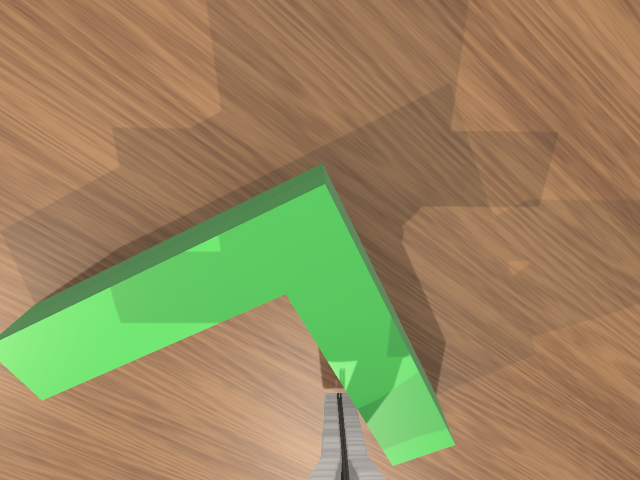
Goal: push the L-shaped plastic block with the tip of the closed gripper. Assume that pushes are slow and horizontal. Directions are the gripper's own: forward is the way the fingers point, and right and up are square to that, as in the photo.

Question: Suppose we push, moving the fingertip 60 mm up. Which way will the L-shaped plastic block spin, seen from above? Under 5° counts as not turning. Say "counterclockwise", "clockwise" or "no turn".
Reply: counterclockwise
